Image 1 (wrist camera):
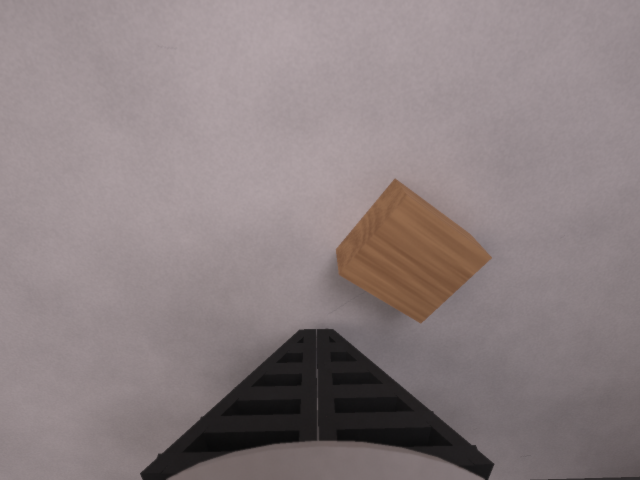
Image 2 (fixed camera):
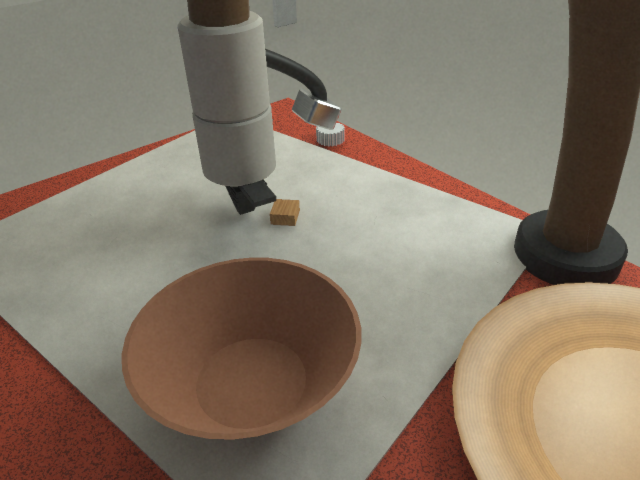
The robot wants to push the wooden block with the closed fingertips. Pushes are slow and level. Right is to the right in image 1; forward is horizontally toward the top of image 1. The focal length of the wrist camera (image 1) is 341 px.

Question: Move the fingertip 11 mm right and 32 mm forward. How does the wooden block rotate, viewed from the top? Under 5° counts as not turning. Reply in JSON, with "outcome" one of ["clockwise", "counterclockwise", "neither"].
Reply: {"outcome": "clockwise"}

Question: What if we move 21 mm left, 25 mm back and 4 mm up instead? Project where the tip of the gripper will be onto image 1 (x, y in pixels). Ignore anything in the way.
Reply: [251, 415]
